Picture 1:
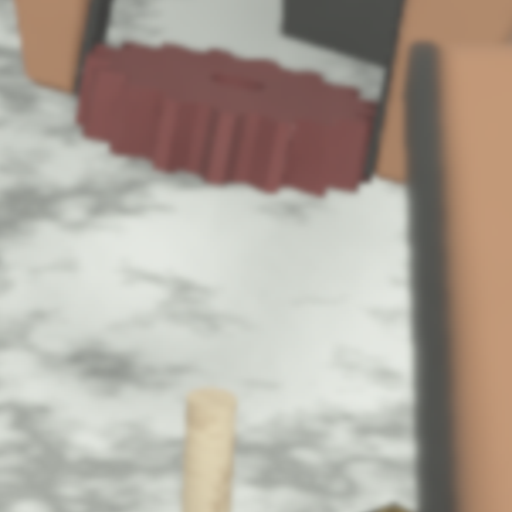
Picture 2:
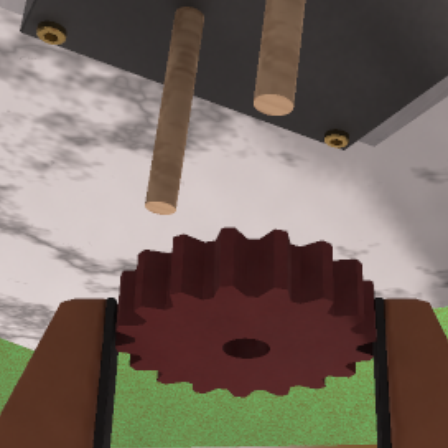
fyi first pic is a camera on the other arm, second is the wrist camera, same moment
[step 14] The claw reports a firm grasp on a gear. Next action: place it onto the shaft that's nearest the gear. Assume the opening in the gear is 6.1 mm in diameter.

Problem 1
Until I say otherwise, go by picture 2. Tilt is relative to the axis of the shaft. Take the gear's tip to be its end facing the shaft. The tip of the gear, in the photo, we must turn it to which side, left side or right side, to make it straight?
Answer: right
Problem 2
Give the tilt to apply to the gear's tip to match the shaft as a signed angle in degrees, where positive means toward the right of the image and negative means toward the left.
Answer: +5°
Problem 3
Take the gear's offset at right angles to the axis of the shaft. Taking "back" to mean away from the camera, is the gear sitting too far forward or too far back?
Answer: too far forward
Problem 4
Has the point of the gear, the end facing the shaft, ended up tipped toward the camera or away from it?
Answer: Away from it
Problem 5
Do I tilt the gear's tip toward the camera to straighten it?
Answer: Yes.
